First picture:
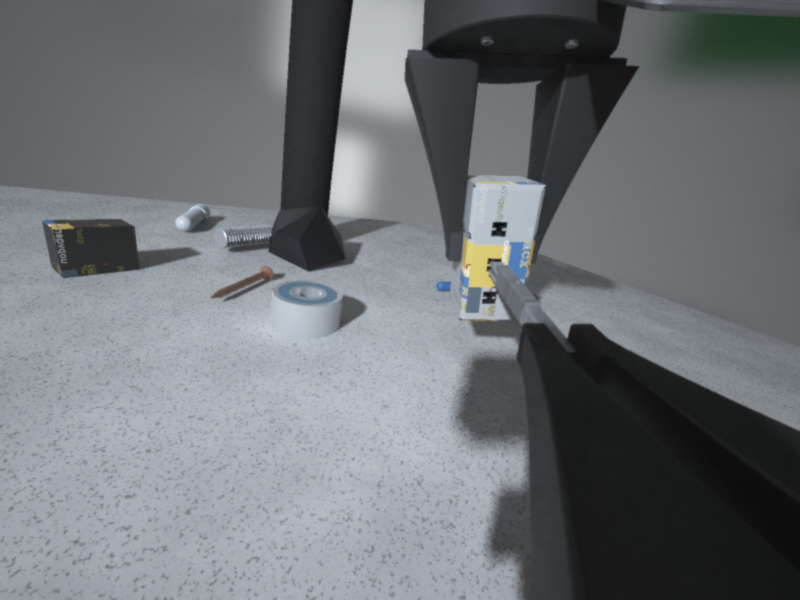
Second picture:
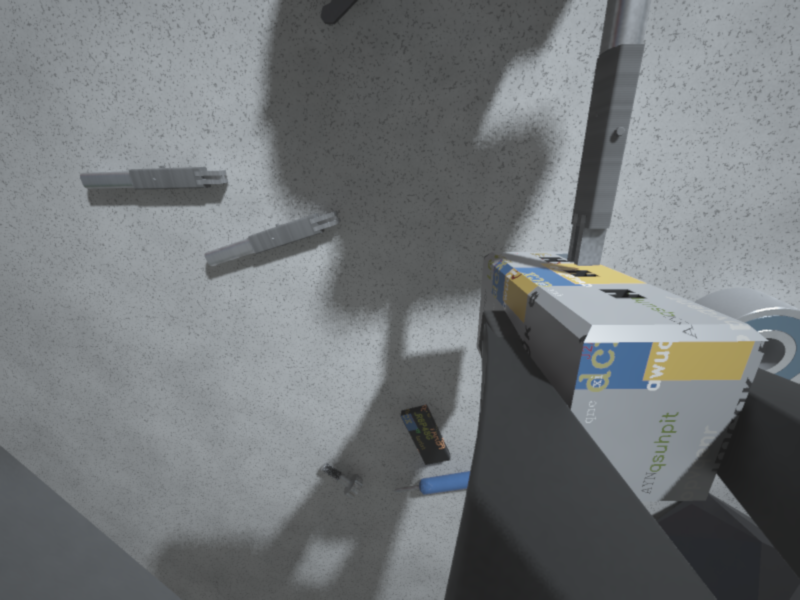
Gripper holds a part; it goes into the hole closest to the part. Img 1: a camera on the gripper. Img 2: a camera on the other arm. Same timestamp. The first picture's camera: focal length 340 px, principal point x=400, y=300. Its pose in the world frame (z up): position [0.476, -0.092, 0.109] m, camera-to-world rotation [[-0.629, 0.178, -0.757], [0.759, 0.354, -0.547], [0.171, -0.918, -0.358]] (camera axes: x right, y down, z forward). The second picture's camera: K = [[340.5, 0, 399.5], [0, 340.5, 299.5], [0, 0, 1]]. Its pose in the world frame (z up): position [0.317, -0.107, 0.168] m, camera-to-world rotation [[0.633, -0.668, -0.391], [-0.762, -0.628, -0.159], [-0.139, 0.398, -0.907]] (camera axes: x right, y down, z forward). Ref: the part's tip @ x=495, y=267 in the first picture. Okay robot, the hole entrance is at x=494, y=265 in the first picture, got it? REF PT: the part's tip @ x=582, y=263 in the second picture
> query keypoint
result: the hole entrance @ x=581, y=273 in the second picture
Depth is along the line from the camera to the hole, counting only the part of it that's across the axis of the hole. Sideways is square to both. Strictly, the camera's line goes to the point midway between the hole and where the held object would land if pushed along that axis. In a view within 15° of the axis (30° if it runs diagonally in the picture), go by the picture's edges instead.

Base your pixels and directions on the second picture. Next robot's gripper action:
It's lined up and straight, so slide it straight in.

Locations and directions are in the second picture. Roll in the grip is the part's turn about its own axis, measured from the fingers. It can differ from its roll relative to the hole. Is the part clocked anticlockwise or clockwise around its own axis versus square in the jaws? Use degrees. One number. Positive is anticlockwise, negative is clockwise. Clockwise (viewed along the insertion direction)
0.0
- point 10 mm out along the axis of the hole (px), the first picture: x=499, y=272
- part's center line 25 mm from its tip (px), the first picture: x=510, y=288
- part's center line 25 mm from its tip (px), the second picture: x=599, y=165
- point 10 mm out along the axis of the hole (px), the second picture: x=587, y=237
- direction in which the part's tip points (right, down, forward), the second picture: [0.01, 0.94, 0.33]
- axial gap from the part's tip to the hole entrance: 2.8 mm
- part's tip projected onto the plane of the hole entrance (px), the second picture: x=580, y=273
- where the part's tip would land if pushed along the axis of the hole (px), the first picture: x=494, y=265
